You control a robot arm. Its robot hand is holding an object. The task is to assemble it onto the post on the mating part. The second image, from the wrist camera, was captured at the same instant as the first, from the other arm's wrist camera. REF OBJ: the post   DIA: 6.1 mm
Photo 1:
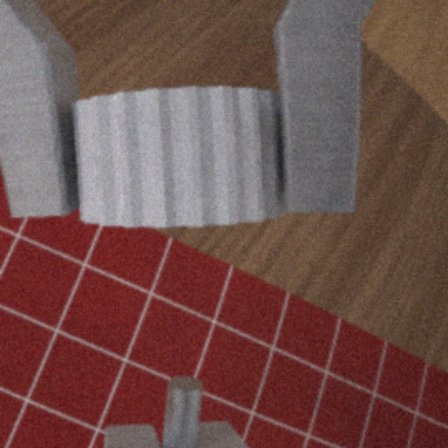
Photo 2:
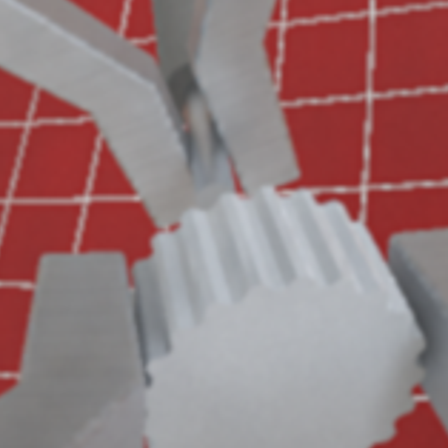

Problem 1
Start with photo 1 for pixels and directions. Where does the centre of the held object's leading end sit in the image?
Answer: (182,213)
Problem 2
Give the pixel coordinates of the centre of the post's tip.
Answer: (185,383)
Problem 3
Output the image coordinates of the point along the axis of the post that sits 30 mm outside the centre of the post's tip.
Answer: (197,208)
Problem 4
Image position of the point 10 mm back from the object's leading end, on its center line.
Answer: (179,148)
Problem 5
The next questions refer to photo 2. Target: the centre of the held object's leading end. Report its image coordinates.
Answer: (253,299)
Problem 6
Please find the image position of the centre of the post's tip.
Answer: (216,201)
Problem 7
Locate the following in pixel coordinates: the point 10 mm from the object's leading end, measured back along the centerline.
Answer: (270,352)
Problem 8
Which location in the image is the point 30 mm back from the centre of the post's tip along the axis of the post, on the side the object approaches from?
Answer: (236,326)
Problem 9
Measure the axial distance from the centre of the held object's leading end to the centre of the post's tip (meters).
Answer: 0.029
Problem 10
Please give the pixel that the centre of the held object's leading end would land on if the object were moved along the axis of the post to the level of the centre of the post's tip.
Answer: (230,180)
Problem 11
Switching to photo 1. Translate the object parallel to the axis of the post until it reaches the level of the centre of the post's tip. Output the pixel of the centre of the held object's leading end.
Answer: (171,390)
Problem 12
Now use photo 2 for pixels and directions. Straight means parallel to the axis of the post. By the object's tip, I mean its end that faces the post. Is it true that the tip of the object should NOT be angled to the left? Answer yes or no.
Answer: yes
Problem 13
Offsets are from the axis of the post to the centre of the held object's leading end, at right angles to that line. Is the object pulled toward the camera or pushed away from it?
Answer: pulled
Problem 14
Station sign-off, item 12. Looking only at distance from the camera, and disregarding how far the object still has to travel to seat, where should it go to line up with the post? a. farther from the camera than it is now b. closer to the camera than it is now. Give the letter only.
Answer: a
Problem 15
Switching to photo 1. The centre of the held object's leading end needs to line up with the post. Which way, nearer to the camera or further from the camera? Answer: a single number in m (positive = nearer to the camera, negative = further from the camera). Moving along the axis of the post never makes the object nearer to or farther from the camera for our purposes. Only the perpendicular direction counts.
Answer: -0.003
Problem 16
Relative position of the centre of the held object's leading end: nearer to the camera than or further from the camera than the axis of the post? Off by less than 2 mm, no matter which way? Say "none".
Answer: Nearer
